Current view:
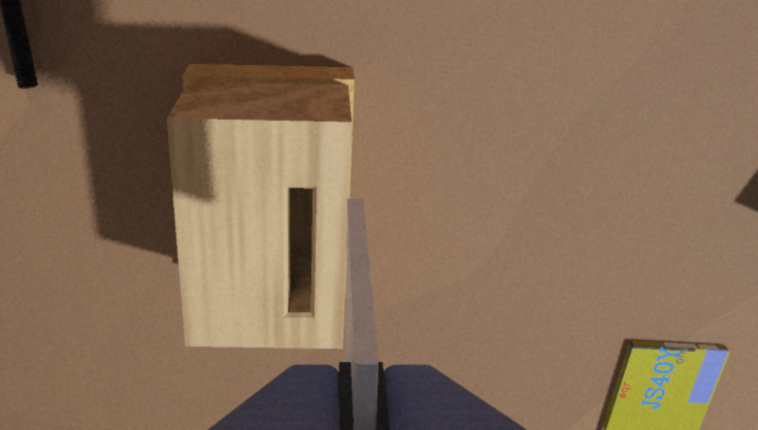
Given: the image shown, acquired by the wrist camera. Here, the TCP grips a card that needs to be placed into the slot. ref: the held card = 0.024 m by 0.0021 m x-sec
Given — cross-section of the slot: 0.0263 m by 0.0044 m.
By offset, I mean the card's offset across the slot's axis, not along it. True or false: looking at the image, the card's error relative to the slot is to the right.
True
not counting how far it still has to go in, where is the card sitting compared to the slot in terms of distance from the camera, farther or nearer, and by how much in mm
nearer, 14 mm
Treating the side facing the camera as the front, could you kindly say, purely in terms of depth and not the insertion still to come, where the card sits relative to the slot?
In front of it
